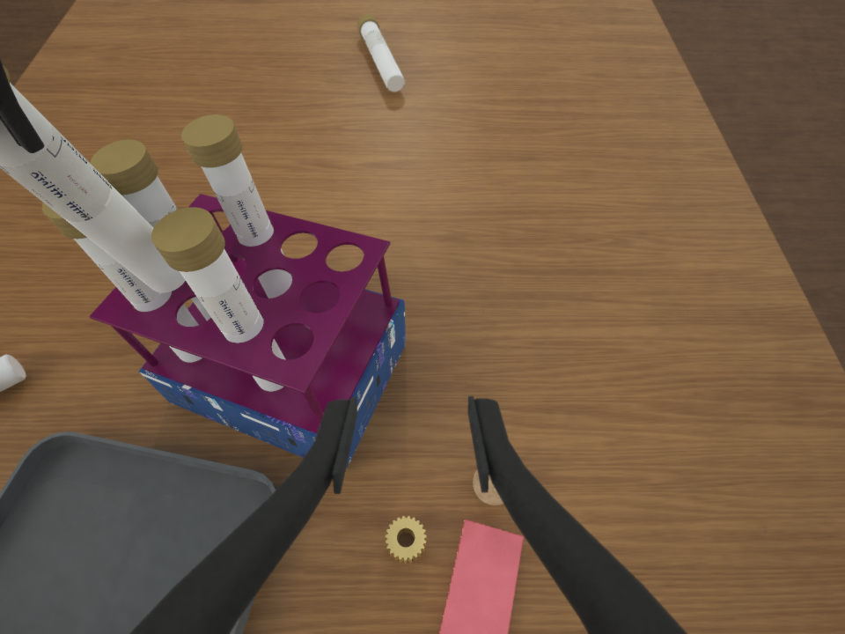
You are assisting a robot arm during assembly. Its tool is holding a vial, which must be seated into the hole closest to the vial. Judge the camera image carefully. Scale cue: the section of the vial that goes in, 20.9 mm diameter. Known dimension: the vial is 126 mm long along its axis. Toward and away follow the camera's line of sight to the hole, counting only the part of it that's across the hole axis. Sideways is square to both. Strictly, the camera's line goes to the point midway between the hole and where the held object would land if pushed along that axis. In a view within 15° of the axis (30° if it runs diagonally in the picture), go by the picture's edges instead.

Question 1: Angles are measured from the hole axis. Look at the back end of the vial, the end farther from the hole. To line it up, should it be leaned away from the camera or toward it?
Away
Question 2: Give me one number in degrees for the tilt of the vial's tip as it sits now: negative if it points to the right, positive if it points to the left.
-8°
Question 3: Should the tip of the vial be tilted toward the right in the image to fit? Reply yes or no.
no
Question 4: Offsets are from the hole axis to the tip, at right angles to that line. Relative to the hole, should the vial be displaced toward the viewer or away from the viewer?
Toward the viewer
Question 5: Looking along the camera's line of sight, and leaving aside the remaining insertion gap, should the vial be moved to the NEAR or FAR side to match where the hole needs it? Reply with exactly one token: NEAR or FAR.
NEAR
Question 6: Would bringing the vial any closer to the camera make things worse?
No
